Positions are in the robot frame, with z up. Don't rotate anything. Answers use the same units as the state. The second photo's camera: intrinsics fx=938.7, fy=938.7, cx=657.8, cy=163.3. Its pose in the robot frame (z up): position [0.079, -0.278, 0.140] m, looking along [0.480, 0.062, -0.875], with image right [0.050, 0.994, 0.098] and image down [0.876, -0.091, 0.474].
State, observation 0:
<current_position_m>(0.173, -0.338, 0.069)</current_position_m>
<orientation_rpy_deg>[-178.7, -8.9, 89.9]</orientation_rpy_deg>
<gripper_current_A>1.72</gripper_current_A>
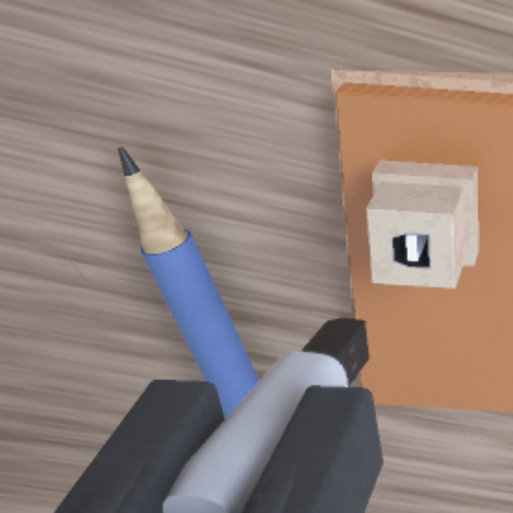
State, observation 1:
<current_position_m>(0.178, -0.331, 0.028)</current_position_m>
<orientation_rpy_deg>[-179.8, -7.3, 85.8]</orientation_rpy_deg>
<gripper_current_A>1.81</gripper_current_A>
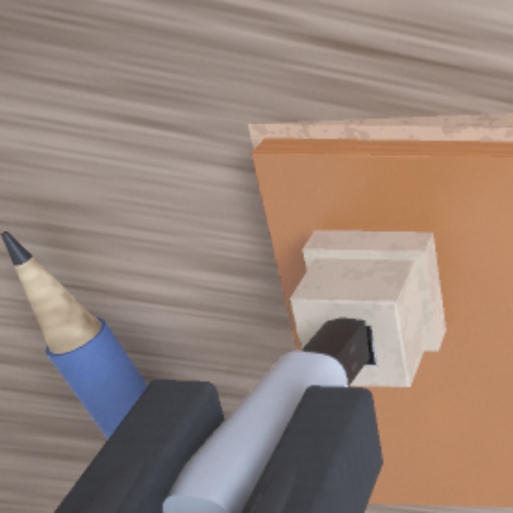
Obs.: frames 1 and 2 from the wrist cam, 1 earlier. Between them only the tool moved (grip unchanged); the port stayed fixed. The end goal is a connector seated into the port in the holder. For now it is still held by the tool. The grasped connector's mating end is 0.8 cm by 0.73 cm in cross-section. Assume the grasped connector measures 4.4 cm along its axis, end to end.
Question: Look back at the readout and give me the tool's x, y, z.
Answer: (0.178, -0.331, 0.028)

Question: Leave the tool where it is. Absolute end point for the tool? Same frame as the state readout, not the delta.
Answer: (0.178, -0.331, 0.028)
